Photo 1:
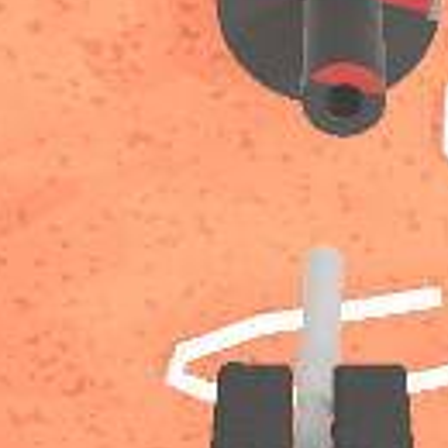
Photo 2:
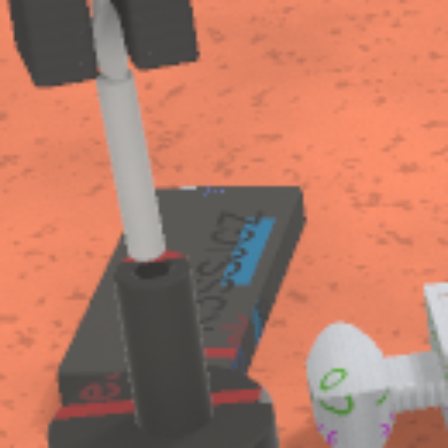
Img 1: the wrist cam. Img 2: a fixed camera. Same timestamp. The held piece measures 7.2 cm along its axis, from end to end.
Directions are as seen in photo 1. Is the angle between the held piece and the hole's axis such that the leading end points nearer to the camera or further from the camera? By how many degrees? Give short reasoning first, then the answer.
Leading end at [324, 257]
30 mm back along its center line: [317, 395]
If it were straight, that would be at [323, 392]
The difference has a component of 3.8 px further from the camera
At about 4.76 px/mm, that's 3.8 / 4.76 = 0.8 mm
Its rear end leans asin(0.8 / 30) = 2° that way, so its leading end points nearer to the camera
Answer: 2° nearer
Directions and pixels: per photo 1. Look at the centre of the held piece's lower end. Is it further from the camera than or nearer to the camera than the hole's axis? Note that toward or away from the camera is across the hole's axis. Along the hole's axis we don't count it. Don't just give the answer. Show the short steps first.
Photo 1: leading end at [324, 257], hole at [343, 102]
Photo 2: leading end at [147, 253], hole at [151, 268]
Let g be the gap along the axis, d the offset away from photo 1's camera, and s the offset to the right in photo 1
s ≈ -3.0 mm
In photo 1 it looks 24.1 mm out along the axis: 0.54 g + 0.84 d + 0.01 s = 24.1
In photo 2 it looks 2.4 mm out along the axis: 0.88 g - 0.47 d + 0.06 s = 2.4
Solving: g = 13.6 mm, d = 20.0 mm
Answer: further
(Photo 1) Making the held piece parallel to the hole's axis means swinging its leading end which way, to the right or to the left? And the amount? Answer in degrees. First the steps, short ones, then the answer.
Leading end at [324, 257]
30 mm back along its center line: [317, 395]
If it were straight, that would be at [323, 392]
The difference has a component of 6.3 px to the left
At about 6.92 px/mm, that's 6.3 / 6.92 = 0.9 mm
Its rear end leans asin(0.9 / 30) = 2° that way, so its leading end points to the right
Answer: 2° left
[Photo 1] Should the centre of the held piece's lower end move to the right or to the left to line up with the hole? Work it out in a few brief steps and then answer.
Leading end at [324, 257], hole at [343, 102]
Gap along the axis ≈ 13.5 mm
Pushed straight in, it lands at [325, 206]
Its miss has a component of 18.2 px to the left
Scale that way ≈ 6.14 px/mm
Offset = 18.2 / 6.14 = 3.0 mm
Answer: right
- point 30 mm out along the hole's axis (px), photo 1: [344, 223]
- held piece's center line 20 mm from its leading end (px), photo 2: [127, 144]
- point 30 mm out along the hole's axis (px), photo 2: [126, 106]
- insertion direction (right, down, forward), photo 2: [0.06, 0.83, 0.56]
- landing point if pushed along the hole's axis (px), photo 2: [158, 326]
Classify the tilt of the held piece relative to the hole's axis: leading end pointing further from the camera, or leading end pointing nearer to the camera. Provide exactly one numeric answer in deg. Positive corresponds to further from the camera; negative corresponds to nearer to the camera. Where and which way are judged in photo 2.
2
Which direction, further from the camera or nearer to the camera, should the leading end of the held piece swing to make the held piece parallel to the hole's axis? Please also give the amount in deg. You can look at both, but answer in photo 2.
2° nearer
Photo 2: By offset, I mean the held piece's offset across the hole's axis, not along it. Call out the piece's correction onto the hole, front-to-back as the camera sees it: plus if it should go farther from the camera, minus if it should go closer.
+20.3 mm
